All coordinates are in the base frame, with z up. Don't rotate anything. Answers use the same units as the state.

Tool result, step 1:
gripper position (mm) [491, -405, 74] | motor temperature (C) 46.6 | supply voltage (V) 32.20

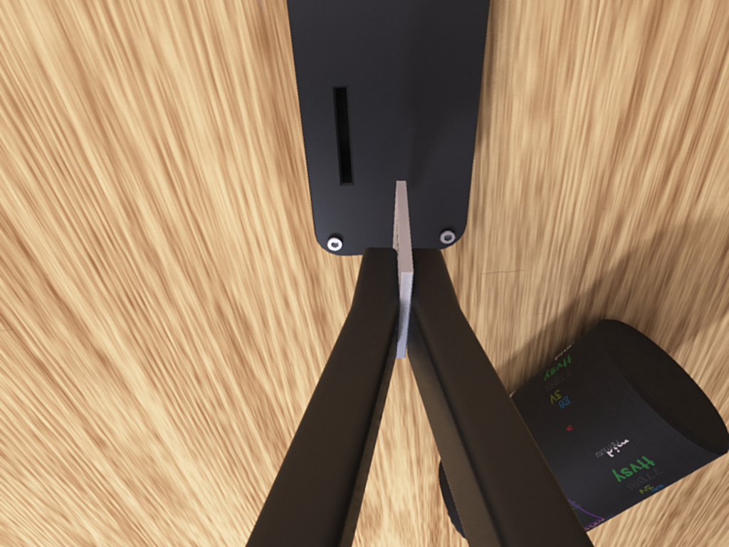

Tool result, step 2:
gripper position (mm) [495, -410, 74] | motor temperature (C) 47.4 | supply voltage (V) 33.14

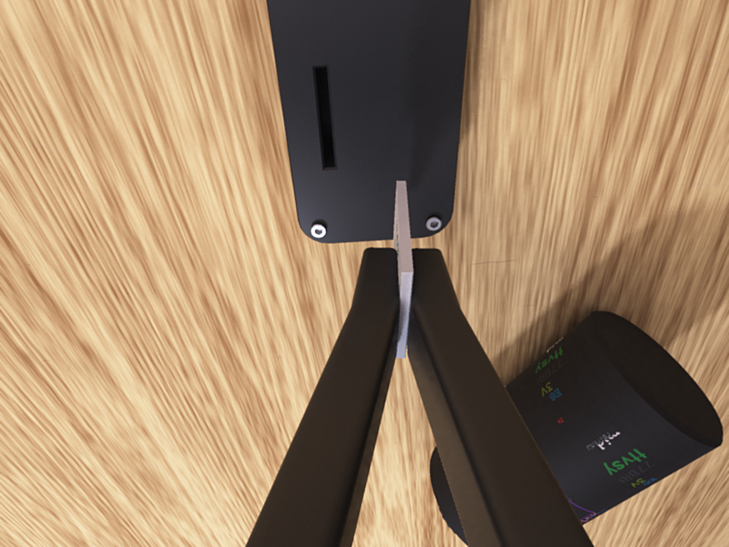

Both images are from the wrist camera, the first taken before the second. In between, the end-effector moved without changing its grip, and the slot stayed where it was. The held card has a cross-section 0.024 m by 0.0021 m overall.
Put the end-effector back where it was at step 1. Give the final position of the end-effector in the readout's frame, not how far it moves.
[491, -405, 74]
